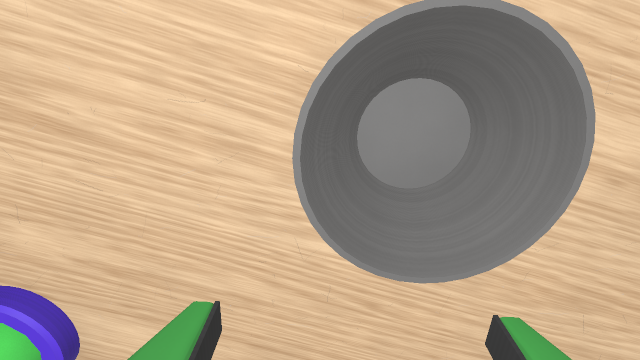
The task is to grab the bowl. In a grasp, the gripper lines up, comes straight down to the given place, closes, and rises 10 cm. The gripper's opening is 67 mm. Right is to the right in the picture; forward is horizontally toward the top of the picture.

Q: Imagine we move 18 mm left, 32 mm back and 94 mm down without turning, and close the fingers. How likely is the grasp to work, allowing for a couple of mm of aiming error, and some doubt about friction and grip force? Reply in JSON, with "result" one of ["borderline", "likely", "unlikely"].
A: {"result": "unlikely"}

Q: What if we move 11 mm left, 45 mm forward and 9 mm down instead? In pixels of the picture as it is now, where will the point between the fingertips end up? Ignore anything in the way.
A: (312, 137)

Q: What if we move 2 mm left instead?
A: (346, 322)

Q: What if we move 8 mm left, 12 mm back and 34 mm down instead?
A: (324, 277)

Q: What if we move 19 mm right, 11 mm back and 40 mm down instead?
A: (395, 265)
